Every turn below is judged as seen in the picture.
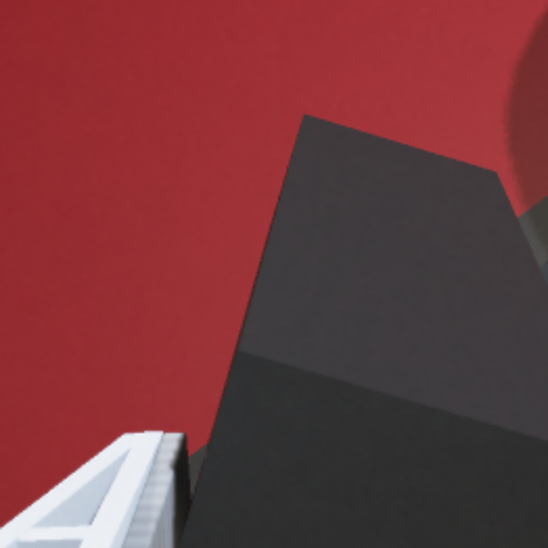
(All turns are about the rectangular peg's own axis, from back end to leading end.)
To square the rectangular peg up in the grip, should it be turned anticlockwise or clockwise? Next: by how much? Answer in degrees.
20° anticlockwise

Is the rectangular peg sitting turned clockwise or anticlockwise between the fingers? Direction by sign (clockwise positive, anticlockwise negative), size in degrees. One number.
20
